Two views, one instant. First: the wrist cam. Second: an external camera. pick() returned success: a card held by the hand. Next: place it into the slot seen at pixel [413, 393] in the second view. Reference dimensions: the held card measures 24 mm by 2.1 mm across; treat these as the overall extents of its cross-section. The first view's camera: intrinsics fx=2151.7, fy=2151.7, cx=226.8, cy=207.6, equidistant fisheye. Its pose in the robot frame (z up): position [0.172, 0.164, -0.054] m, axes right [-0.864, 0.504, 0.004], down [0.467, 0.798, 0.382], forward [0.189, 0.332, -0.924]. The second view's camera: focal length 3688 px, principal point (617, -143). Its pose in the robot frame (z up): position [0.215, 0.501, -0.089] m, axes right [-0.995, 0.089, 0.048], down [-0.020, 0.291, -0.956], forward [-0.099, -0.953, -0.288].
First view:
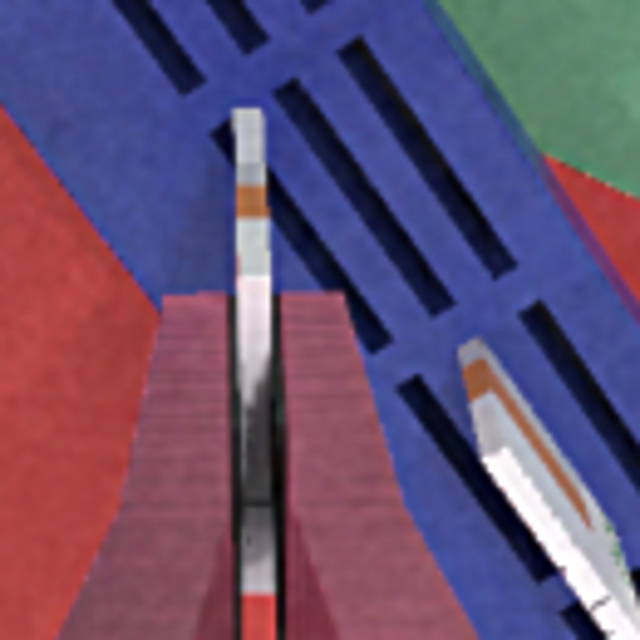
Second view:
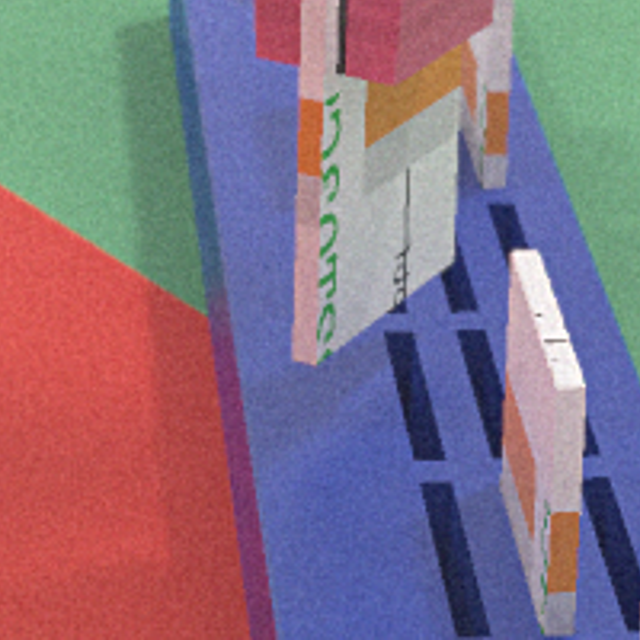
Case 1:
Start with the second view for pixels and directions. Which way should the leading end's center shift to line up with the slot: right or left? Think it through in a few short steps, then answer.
Leading end at (375, 311), slot at (413, 393)
Gap along the axis ≈ 5.7 mm
Pushed straight in, it lands at (373, 374)
Its miss has a component of 40.6 px left
Scale that way ≈ 12.3 px/mm
Offset = 40.6 / 12.3 = 3.3 mm
Answer: Right
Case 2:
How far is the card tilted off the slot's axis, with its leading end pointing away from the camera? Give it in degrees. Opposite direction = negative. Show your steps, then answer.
If it were straight, the card would be seen about 66° from end-on
It's seen about 66° from end-on
Its rear end leans 66 - 66 = 0°
Answer: 0
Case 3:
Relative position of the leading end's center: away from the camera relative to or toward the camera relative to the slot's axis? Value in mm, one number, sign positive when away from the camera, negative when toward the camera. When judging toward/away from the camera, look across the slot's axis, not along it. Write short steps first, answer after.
The second view: leading end at (375, 311), slot at (413, 393)
The first view: leading end at (250, 249), slot at (303, 239)
Let g be the gap along the axis, d the offset away from the second view's camera, and s the offset to the right in the second view
s ≈ -3.3 mm
In the second view it looks 6.6 mm out along the axis: 0.91 g + 0.42 d = 6.6
In the first view it looks 0.4 mm out along the axis: 0.4 g - 0.85 d - 0.34 s = 0.4
Solving: g = 5.6 mm, d = 3.5 mm
Answer: +3.5
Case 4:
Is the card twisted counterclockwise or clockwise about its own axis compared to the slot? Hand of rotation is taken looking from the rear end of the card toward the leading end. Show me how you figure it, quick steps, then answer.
Across its leading end, its midline runs from (364, 308) to (387, 313)
Matched to the slot, that would run from (362, 311) to (388, 310)
So it's rolled about 33° clockwise
Answer: Clockwise
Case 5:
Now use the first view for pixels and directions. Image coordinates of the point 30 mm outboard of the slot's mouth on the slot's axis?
(319, 409)
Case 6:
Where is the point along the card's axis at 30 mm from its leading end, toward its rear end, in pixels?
(256, 428)
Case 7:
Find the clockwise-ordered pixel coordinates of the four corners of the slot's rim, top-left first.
(207, 132), (233, 116), (396, 341), (371, 356)
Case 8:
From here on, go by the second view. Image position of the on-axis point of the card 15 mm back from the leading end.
(381, 139)
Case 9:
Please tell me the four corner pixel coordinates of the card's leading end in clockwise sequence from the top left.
(292, 362), (431, 258), (453, 263), (316, 367)
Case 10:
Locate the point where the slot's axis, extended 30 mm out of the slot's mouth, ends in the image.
(425, 45)
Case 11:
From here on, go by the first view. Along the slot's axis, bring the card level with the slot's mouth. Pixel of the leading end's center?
(249, 222)
